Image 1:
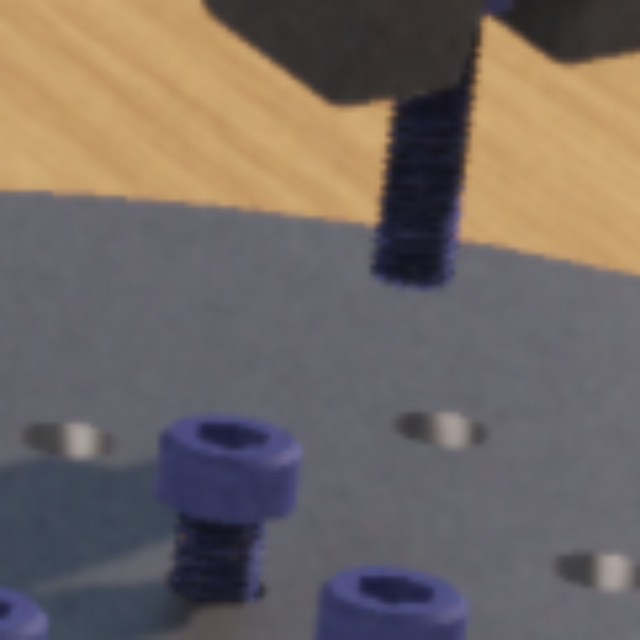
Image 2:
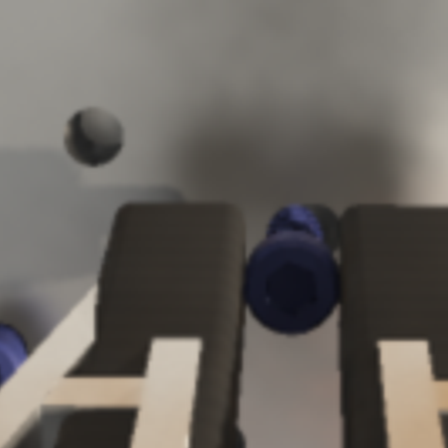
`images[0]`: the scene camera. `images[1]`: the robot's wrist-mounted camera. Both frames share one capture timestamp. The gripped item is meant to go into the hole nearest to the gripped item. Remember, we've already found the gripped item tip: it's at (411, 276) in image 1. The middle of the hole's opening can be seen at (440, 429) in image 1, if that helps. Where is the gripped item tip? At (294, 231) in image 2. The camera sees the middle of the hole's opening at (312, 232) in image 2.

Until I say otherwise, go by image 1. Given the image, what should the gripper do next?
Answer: Shift the gripped item 2.7 mm to the right. Then push it straight in.
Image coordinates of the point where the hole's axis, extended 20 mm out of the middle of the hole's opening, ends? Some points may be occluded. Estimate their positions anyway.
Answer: (482, 99)
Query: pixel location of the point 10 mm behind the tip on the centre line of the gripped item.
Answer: (431, 110)
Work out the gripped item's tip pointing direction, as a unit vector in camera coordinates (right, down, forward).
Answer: [-0.08, 0.92, 0.39]
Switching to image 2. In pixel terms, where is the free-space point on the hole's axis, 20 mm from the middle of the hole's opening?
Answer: (314, 285)
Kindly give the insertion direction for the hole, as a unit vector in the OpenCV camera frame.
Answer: [0.00, -0.04, 1.00]
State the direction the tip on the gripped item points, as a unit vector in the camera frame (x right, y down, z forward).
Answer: [0.00, -0.04, 1.00]
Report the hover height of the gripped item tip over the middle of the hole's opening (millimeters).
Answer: 9.0
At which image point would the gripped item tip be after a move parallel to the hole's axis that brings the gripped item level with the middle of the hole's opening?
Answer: (294, 211)
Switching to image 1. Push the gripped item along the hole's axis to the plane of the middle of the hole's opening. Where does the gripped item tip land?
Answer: (393, 423)
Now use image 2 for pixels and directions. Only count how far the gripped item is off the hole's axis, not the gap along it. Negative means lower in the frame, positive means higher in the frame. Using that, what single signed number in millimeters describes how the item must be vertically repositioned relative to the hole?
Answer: -2.1 mm
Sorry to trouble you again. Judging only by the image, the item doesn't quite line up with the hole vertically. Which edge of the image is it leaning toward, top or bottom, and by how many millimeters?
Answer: Top, 2.1 mm
